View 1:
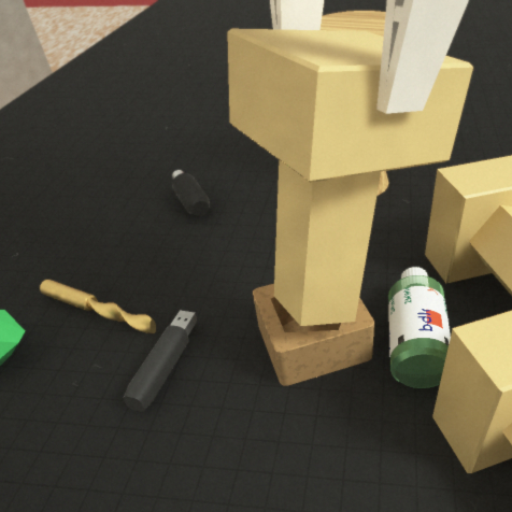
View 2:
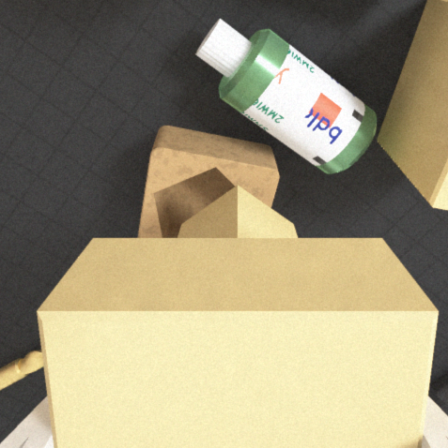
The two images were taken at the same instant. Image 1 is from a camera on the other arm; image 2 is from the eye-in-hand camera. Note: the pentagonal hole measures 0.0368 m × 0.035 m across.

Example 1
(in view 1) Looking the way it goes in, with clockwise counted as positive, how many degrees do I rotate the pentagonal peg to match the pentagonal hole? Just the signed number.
+12

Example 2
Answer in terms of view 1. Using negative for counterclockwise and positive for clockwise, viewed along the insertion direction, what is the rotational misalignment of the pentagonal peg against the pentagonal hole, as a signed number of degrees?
-12°

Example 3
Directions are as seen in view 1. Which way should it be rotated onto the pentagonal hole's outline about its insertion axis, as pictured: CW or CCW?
CW

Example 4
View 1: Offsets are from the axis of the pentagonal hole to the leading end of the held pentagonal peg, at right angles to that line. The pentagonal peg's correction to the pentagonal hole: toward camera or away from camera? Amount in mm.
Away from camera, 10.3 mm.

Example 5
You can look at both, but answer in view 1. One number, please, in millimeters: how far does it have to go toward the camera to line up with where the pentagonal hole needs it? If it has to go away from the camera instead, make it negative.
-10.3 mm

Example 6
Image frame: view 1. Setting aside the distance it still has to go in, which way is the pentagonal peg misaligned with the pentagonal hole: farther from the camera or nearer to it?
Nearer

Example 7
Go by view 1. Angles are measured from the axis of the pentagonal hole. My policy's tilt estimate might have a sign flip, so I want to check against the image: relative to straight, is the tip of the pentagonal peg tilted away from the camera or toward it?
The tip is tilted toward the camera.

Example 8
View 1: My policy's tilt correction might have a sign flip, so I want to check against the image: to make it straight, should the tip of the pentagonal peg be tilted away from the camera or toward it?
The tip should be tilted away from the camera.

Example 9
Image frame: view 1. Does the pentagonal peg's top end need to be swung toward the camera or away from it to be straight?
The top end needs to be swung toward the camera.

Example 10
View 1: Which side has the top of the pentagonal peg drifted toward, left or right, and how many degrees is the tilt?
Right, 8°

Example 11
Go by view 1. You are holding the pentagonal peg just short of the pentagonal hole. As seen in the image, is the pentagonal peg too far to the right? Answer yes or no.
Yes

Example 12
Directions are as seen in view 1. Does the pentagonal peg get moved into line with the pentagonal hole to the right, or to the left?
left
